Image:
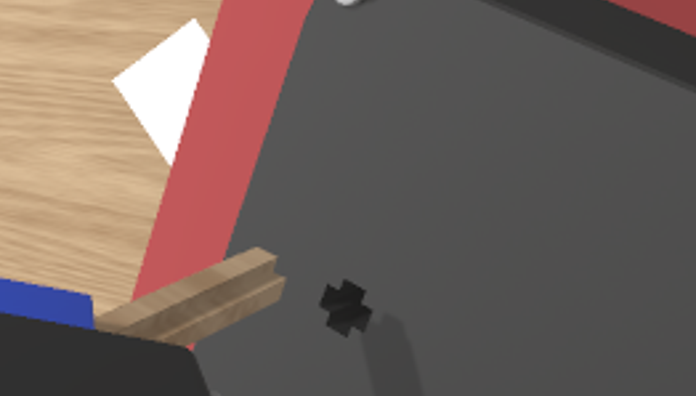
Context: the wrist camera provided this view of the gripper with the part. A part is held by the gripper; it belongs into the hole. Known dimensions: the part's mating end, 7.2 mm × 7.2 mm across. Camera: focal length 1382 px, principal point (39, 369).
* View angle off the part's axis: 35 degrees
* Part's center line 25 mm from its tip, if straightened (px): (137, 323)

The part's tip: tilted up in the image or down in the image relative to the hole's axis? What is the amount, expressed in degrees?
Up, 3 degrees
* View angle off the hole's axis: 33 degrees

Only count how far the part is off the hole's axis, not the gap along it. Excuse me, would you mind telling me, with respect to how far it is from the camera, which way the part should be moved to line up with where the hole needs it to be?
Farther from the camera

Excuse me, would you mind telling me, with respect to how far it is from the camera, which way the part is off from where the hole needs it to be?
Too near the camera
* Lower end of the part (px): (259, 276)
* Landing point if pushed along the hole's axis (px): (364, 236)
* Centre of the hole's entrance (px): (345, 308)

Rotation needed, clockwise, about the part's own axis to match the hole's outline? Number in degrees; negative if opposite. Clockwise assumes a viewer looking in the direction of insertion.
1

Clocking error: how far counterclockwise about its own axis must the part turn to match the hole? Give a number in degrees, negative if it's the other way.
-1
